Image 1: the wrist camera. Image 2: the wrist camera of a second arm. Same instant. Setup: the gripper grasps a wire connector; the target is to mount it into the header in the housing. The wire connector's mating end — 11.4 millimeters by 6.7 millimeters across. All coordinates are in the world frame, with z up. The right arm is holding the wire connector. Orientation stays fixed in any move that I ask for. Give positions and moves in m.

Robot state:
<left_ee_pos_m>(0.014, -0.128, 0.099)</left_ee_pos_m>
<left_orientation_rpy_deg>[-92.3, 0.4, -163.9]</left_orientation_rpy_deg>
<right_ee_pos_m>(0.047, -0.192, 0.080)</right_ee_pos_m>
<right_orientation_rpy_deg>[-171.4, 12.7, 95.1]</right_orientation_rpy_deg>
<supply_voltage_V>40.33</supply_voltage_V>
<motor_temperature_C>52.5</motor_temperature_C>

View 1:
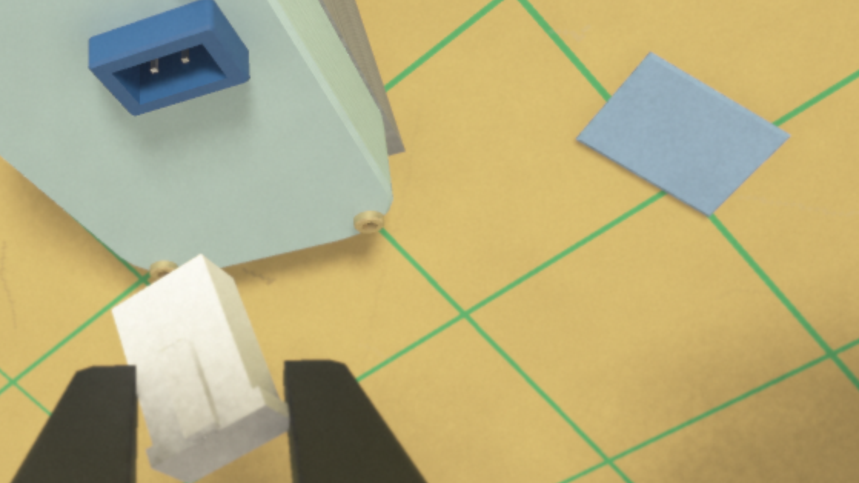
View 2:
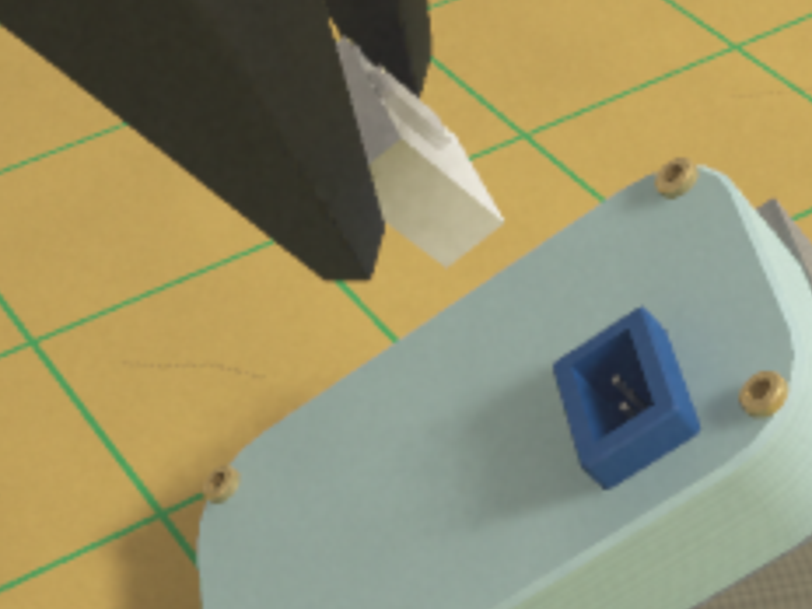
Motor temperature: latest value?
52.5 C
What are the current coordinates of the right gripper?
(0.047, -0.192, 0.080)
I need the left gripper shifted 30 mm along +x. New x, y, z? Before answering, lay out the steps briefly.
Now at (0.014, -0.128, 0.099)
Move by (0.030, 0.000, 0.000)
x: 0.014 + 0.030 = 0.044
y: -0.128 + 0.000 = -0.128
z: 0.099 + 0.000 = 0.099
So: (0.044, -0.128, 0.099)
